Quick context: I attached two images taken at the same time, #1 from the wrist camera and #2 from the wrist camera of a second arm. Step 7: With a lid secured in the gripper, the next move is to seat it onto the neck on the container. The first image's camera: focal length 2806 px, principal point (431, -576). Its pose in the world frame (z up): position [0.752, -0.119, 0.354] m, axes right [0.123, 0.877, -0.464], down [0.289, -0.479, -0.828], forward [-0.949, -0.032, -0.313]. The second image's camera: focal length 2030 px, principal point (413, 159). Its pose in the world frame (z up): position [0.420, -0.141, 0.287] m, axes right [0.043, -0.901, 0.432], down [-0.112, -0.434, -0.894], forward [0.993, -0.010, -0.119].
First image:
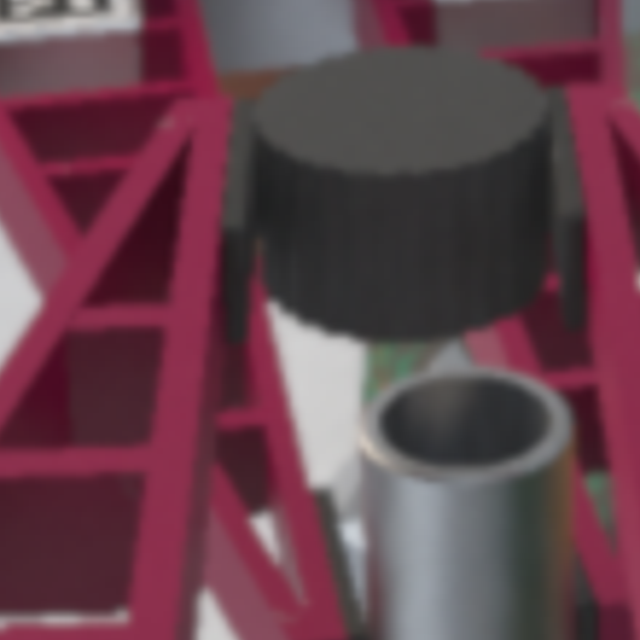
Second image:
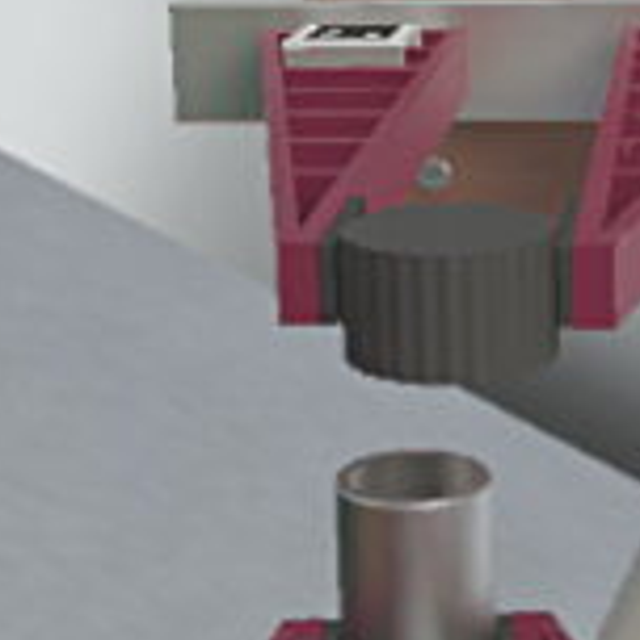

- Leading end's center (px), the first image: (405, 269)
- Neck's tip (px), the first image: (464, 420)
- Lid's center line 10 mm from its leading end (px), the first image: (400, 126)
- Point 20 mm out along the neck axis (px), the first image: (457, 139)
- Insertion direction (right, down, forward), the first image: [0.03, 0.98, 0.20]
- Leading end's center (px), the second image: (451, 352)
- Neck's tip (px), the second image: (413, 475)
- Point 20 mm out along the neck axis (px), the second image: (406, 259)
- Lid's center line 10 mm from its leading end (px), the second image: (448, 242)
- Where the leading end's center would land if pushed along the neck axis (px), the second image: (454, 474)
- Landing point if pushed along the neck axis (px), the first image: (410, 428)
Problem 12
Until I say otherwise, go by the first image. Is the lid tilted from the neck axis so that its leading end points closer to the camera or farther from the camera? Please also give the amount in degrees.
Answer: 0°
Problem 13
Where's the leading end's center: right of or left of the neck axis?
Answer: Left
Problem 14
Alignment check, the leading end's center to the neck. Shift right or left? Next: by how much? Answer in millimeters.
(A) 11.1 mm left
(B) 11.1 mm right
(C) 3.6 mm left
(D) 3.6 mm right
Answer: D
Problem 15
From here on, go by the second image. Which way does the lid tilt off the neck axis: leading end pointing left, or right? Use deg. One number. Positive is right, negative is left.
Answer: 0
